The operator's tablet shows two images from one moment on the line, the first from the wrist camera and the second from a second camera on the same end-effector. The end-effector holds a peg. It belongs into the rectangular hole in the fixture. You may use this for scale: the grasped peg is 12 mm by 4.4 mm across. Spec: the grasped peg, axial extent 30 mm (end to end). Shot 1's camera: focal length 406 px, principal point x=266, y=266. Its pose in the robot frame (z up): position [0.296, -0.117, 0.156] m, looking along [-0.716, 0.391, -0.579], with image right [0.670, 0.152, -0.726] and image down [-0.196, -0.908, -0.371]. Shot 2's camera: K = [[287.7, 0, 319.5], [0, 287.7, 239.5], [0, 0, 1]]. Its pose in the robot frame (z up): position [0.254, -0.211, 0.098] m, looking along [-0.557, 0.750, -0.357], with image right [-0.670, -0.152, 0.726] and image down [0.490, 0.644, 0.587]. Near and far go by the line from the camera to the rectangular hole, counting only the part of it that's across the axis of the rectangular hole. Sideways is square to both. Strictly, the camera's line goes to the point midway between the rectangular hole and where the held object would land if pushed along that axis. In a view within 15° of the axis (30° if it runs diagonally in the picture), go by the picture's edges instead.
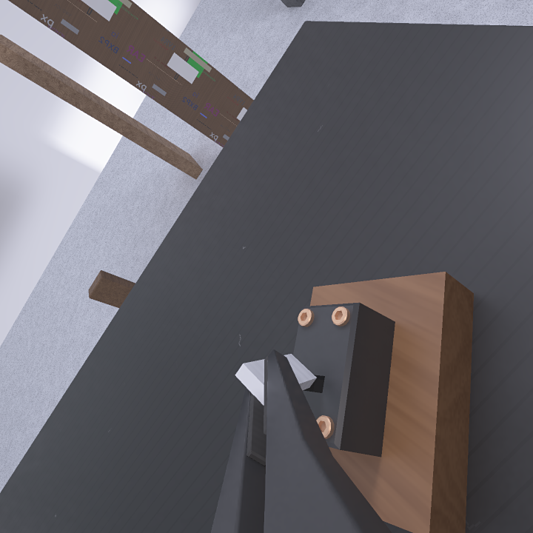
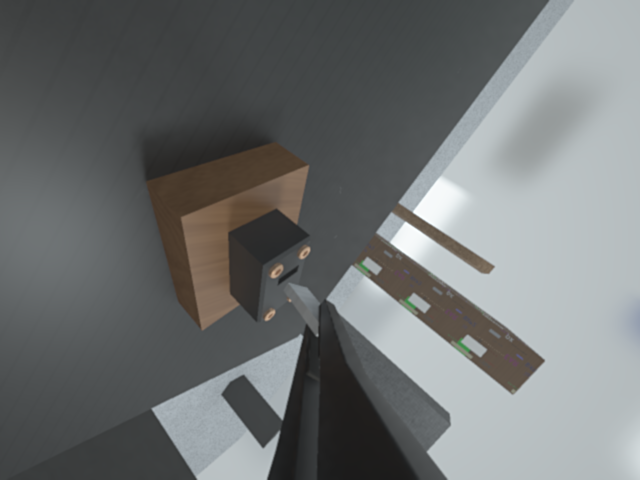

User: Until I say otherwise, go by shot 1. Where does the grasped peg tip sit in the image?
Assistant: x=300, y=370
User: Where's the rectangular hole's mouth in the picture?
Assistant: x=309, y=382
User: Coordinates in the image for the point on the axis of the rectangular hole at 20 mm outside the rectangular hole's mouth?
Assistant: x=267, y=370
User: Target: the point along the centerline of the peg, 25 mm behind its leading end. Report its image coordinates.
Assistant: x=261, y=381
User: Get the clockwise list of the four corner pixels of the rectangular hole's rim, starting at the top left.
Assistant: x=297, y=373, x=325, y=376, x=322, y=393, x=294, y=389
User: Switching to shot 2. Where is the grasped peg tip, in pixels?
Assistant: x=295, y=289
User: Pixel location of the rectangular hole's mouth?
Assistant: x=288, y=275
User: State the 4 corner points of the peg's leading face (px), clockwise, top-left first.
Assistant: x=288, y=282, x=307, y=287, x=302, y=295, x=283, y=290
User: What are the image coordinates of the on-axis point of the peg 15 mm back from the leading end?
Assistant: x=311, y=309
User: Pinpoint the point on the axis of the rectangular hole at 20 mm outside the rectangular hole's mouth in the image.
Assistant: x=319, y=303
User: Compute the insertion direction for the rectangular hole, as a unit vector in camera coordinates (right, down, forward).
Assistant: [-0.73, -0.59, 0.36]
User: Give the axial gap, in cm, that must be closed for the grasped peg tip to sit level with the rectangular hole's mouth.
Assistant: 0.7 cm
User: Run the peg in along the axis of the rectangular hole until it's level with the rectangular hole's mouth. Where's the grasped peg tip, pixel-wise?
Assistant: x=285, y=280
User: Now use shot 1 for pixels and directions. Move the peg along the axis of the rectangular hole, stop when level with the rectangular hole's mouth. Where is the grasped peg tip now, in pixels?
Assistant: x=313, y=374
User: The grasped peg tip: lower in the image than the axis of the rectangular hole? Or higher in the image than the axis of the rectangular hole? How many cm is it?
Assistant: Higher, 0.3 cm
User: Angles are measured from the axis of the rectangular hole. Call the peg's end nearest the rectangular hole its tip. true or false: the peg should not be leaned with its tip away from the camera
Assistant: true
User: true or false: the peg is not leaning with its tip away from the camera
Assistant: false
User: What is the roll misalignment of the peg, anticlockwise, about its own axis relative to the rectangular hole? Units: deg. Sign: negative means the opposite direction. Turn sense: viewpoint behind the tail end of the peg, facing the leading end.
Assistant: -37
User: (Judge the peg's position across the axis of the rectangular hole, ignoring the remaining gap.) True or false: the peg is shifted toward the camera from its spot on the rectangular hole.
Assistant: True
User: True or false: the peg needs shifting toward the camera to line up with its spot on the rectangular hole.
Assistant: False
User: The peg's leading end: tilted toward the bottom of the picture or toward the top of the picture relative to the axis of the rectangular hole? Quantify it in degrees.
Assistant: Up, 15°
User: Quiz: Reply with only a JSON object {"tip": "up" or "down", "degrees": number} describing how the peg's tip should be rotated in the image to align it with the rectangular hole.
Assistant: {"tip": "down", "degrees": 15}
